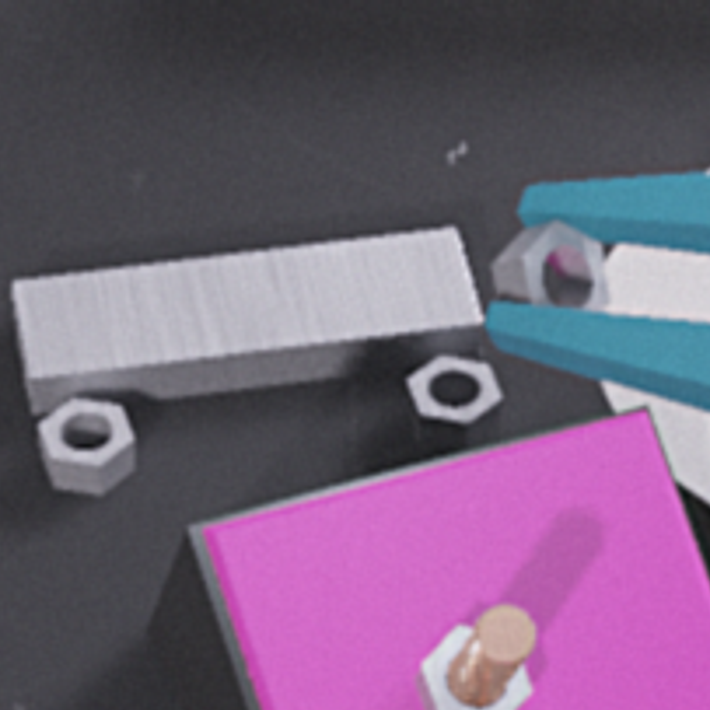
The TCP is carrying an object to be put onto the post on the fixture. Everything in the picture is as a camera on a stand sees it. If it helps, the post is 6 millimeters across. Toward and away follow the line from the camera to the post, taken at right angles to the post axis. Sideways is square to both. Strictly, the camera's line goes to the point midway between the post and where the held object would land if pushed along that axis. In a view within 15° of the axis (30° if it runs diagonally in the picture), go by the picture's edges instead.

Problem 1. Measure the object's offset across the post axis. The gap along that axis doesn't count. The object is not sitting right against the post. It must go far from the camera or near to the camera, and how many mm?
Near to the camera, by 29.7 mm.

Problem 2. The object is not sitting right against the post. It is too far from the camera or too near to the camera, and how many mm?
Too far from the camera, by 29.7 mm.

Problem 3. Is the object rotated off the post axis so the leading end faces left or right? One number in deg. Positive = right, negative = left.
-27.9

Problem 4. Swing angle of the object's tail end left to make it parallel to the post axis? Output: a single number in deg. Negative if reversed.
27.9
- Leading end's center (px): (533, 288)
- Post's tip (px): (506, 633)
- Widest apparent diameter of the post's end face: 61 px
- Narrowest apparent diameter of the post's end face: 57 px
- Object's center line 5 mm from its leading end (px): (567, 278)
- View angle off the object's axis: 39.9 degrees
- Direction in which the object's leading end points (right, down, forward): [-0.57, 0.04, 0.82]
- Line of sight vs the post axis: 21.0 degrees
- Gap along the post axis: 5.4 mm
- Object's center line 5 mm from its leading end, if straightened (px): (544, 267)
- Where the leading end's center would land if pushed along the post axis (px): (522, 309)
